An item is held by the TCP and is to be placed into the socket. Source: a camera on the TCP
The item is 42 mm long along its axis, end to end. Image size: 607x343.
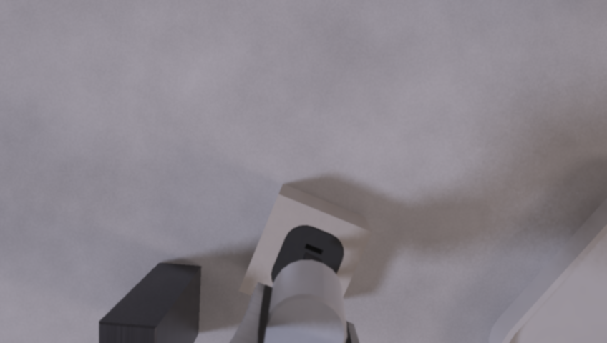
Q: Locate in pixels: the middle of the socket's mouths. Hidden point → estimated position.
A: (307, 264)
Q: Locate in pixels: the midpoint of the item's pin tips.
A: (305, 272)
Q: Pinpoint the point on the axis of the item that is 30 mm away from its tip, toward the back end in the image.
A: (302, 318)
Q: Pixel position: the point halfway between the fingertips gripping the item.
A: (303, 307)
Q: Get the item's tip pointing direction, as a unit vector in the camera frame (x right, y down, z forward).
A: [0.03, -0.20, 0.98]
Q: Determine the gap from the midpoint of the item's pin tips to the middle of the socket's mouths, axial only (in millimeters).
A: 8.9 mm
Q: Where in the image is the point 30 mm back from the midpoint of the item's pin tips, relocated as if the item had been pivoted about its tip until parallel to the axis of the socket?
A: (302, 312)
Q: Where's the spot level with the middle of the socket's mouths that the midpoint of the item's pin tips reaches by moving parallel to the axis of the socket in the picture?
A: (305, 263)
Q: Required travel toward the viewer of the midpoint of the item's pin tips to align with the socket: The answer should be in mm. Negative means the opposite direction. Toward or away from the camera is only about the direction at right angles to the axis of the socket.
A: -0.4
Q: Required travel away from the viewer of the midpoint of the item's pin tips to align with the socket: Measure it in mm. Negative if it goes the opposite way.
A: +0.4
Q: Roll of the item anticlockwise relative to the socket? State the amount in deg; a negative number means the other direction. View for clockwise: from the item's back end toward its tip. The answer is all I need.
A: -3
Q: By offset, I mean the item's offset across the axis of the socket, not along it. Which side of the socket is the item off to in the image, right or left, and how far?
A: Left, 0.7 mm
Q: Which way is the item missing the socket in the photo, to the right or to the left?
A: It's missing it to the left.
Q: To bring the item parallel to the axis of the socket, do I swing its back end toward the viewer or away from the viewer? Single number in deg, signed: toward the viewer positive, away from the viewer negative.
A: +3
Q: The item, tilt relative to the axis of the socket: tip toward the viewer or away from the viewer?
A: Toward
